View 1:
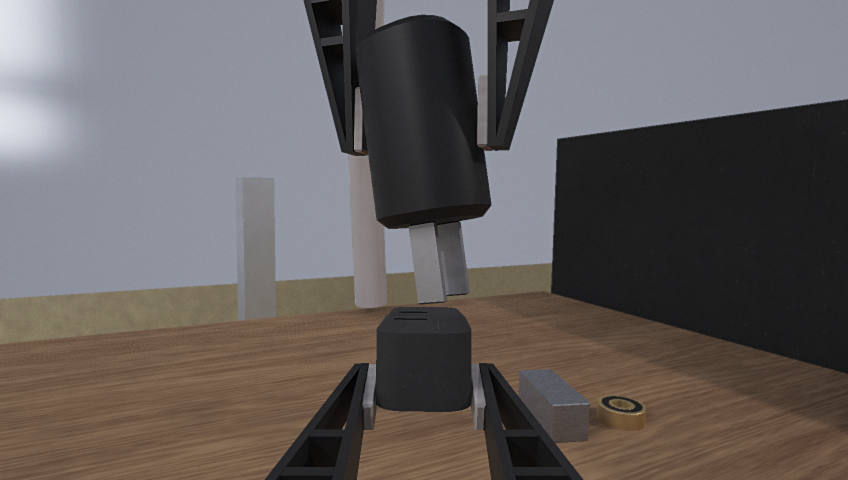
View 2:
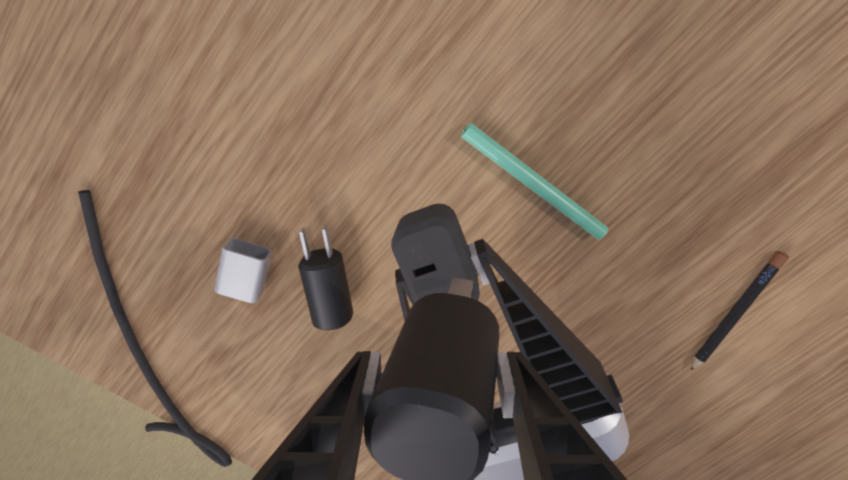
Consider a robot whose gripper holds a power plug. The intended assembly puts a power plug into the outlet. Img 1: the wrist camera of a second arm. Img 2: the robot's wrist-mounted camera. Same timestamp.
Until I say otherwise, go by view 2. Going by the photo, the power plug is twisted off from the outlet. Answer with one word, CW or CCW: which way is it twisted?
CW
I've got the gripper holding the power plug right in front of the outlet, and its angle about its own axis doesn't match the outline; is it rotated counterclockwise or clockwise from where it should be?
It's rotated 27° clockwise from where it should be.
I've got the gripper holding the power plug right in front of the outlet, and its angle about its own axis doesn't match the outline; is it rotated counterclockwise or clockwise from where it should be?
It's rotated 27° clockwise from where it should be.
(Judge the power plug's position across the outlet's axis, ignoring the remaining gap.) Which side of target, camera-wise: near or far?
Far.
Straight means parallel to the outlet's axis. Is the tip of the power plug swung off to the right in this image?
Yes.
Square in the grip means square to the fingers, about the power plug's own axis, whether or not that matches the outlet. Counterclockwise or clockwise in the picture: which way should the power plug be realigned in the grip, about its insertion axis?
counterclockwise
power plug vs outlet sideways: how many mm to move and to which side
9 mm, left
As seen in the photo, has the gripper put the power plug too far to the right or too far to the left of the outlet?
It has put it too far to the right.
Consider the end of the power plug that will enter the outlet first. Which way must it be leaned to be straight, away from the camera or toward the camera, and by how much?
Away from the camera, 3°
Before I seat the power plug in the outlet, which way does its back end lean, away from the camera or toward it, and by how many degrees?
Away from the camera, by 3 degrees.
